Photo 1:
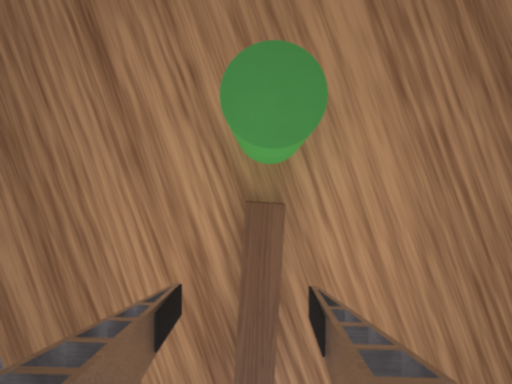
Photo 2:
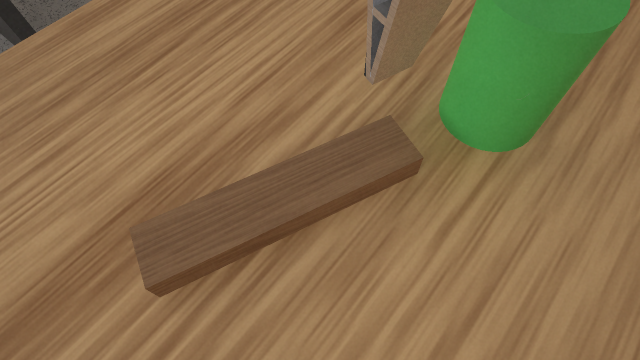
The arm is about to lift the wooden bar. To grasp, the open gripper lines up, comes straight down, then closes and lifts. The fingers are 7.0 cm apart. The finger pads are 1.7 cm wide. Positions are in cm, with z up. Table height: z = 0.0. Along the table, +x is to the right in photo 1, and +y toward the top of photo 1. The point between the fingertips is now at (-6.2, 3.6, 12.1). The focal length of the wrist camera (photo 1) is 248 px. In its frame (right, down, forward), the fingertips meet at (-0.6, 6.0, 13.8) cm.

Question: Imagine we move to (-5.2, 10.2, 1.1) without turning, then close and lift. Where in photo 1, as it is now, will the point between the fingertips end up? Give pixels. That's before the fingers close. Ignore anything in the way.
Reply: (262, 184)

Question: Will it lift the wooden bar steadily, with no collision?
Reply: No

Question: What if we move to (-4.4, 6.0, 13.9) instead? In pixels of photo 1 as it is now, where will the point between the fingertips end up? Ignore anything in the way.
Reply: (279, 265)

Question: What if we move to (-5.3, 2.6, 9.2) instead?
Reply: (261, 296)

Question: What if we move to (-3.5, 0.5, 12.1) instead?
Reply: (293, 355)

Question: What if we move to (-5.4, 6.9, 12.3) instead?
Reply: (259, 240)

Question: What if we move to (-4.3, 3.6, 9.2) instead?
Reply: (276, 281)

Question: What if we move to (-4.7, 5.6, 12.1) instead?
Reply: (271, 263)

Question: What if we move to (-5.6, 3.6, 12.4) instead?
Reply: (255, 302)

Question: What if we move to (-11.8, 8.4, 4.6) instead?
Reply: (186, 205)
